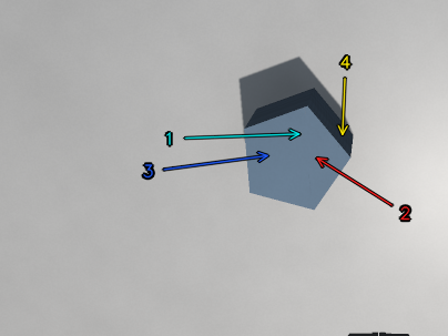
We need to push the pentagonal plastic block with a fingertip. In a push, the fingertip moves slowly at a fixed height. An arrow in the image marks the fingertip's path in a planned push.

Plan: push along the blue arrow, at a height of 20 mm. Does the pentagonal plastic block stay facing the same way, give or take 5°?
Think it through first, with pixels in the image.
The push goes from [163, 169] to [267, 155].
In the image, it goes mostly right.
The center of mass is at [297, 147]. Projected to the push's height, it's at [295, 152].
The push's line passes through the center of mass.
Pushing right, through the center of mass, slides it with almost no turn.
Answer: Yes.
